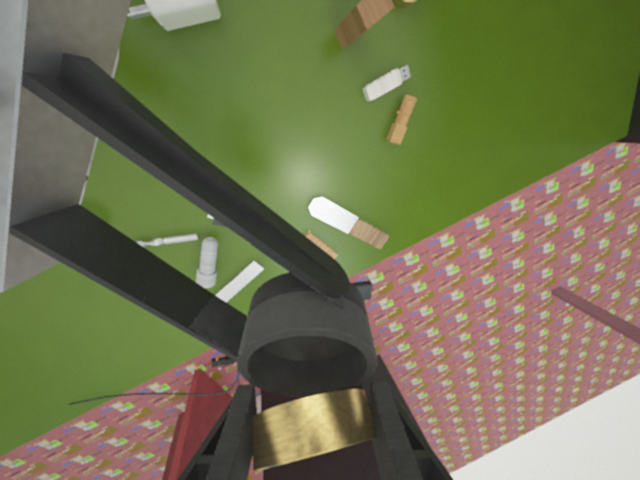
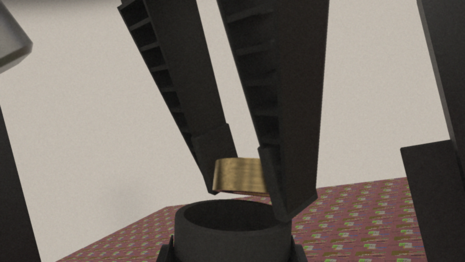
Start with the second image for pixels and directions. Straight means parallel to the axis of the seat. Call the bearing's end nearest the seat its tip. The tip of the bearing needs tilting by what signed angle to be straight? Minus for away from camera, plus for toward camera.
-16.1°

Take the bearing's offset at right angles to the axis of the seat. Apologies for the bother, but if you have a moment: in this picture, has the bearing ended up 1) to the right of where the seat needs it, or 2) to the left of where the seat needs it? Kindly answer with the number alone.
1

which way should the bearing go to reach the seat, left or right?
left

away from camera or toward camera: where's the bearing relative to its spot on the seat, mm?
away from camera, 9.2 mm

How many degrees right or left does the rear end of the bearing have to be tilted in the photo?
2.3° left.
